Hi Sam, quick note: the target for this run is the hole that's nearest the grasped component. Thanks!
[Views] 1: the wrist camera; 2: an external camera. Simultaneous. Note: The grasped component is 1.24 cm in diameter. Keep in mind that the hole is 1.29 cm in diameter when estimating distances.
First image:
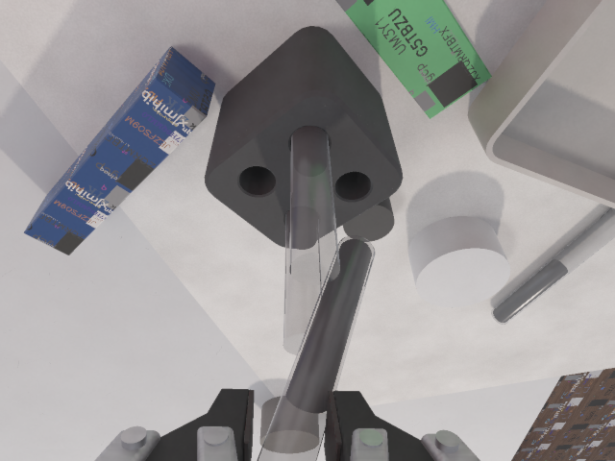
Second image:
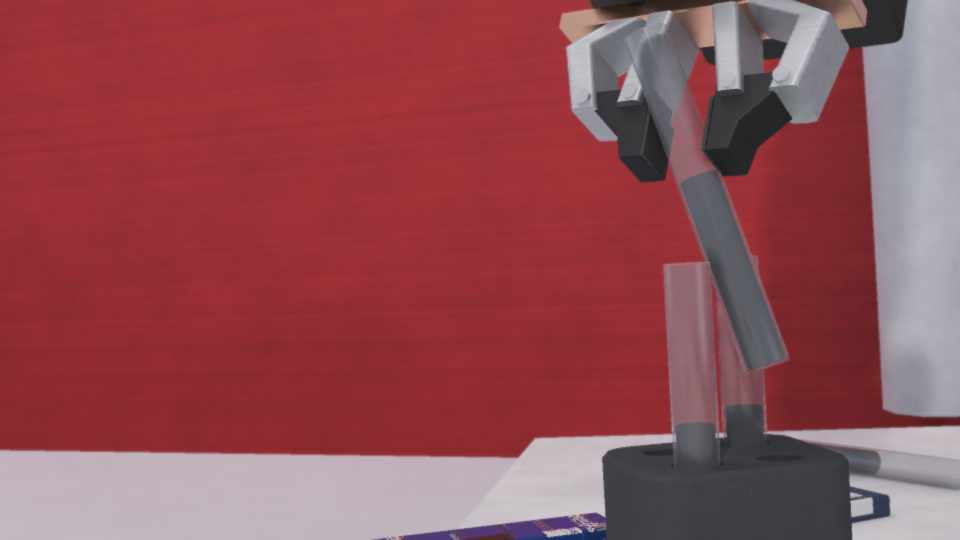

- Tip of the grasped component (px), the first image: (357, 248)
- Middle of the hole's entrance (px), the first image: (353, 187)
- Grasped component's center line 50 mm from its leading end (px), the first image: (312, 382)
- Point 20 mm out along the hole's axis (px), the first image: (358, 225)
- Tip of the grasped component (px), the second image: (768, 367)
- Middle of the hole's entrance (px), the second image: (780, 456)
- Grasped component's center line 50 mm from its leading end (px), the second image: (704, 194)
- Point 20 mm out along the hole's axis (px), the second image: (776, 383)
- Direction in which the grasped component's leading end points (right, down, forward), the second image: [0.32, 0.94, -0.15]
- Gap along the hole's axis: 25.1 mm
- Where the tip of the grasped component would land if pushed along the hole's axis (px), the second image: (772, 460)
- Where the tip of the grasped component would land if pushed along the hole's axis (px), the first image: (350, 198)
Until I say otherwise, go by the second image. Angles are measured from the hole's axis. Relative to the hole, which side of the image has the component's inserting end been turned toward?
Right
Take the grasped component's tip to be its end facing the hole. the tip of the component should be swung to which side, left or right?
left
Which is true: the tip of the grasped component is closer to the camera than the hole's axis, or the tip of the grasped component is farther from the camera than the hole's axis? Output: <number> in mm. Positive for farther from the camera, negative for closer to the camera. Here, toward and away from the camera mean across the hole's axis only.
-4.8
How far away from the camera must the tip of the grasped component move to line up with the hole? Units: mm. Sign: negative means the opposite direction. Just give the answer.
4.8
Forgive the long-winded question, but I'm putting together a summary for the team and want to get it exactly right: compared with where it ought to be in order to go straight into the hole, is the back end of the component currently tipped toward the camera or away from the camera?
Away
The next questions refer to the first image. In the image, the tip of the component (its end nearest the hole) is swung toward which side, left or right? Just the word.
right
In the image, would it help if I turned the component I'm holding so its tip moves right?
No
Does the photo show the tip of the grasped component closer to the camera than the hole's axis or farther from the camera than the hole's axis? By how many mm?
Farther, 5.0 mm
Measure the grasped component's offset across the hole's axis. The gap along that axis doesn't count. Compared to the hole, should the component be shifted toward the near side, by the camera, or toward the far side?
Toward the near side, 5.0 mm.
